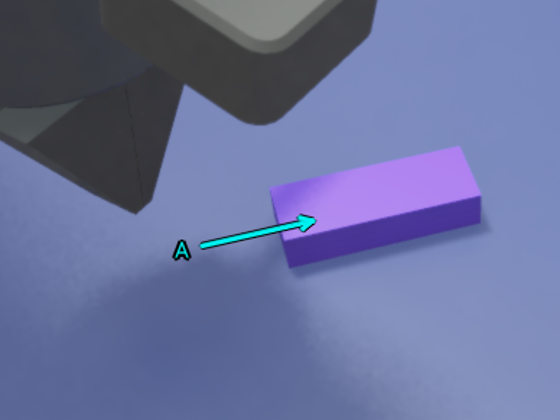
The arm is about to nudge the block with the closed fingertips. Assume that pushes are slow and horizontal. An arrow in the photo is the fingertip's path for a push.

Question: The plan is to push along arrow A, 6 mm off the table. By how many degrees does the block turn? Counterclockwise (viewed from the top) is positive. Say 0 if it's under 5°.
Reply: 0
